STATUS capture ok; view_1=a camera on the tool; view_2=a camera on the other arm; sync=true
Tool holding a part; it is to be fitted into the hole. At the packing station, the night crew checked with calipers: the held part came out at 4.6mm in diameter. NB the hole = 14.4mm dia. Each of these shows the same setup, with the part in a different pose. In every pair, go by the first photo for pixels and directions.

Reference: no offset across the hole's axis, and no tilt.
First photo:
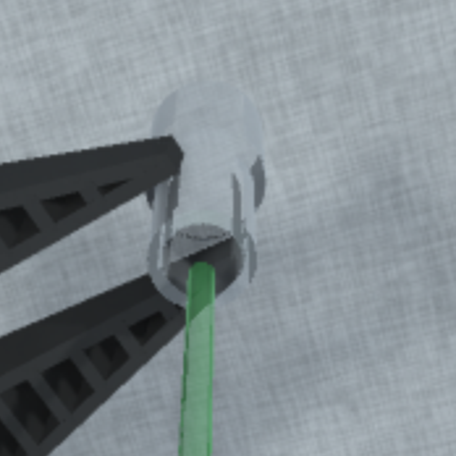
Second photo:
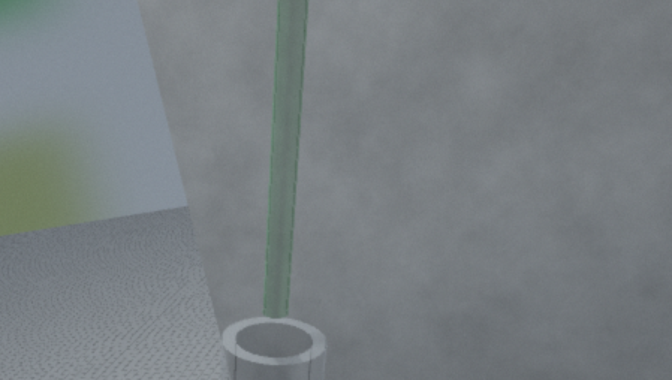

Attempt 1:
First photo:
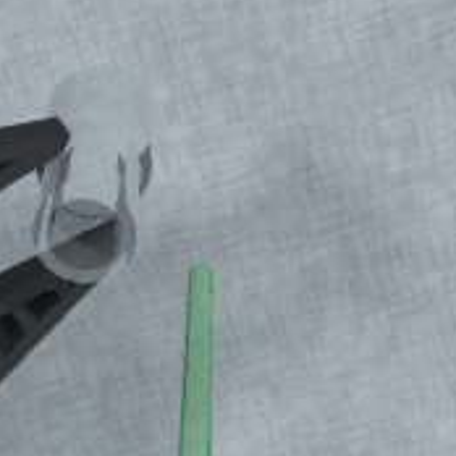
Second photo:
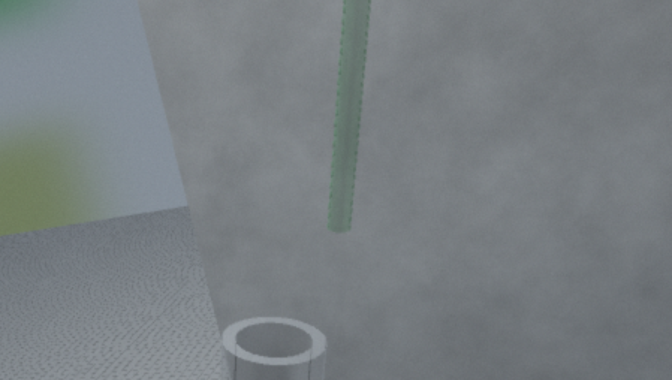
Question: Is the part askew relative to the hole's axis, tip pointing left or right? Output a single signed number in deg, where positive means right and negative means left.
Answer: +2.0
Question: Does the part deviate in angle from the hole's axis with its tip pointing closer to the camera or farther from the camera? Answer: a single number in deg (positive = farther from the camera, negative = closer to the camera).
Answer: -0.2

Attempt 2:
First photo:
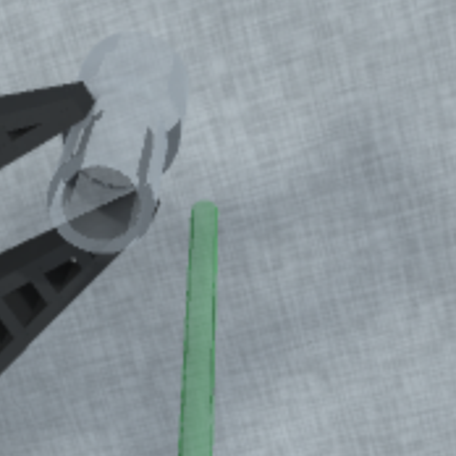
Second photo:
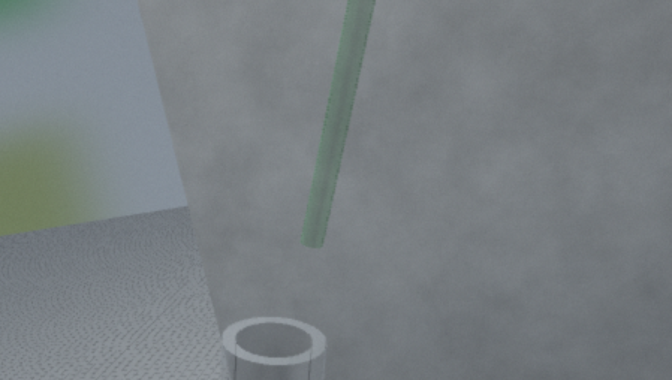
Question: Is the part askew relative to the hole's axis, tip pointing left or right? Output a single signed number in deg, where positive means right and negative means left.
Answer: -3.1
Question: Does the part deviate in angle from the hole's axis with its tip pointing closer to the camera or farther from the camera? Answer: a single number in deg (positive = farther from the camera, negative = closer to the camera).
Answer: -6.2

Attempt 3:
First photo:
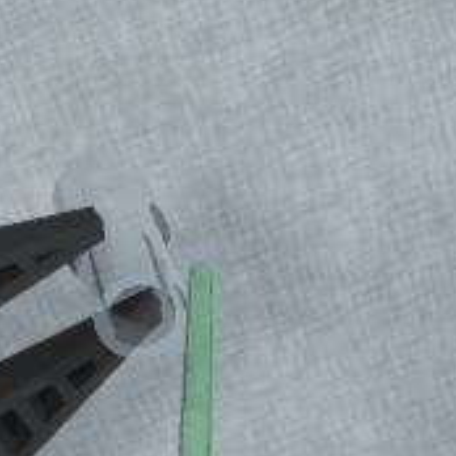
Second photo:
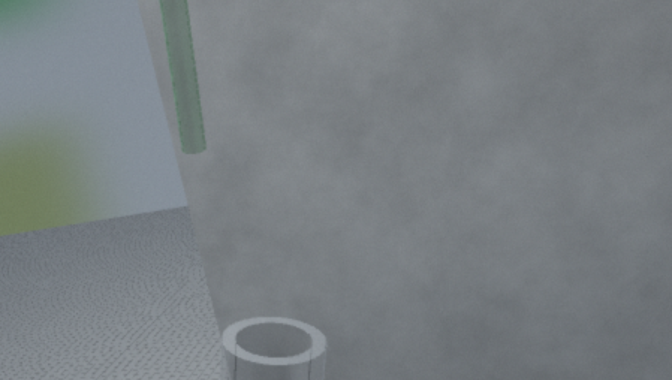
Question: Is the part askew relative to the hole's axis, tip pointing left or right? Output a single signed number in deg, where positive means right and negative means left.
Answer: +11.2
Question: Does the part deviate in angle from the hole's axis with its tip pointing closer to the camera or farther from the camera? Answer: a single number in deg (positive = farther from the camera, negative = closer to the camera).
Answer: +4.1

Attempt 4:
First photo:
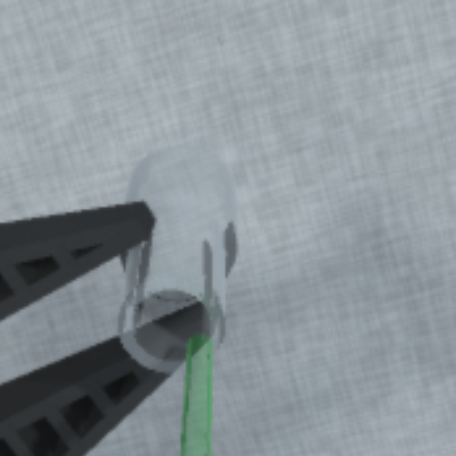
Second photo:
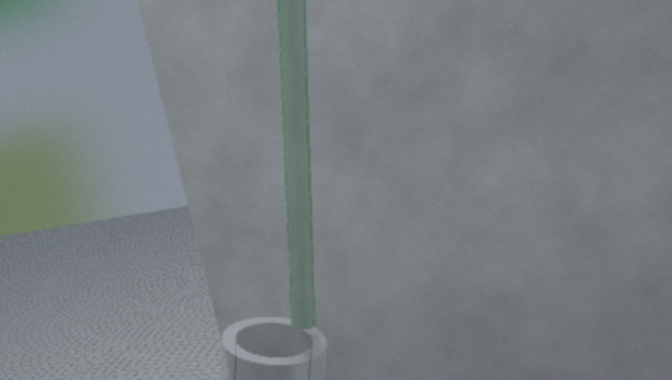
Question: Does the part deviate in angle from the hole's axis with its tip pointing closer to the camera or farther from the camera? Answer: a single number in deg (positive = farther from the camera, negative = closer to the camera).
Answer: +6.9
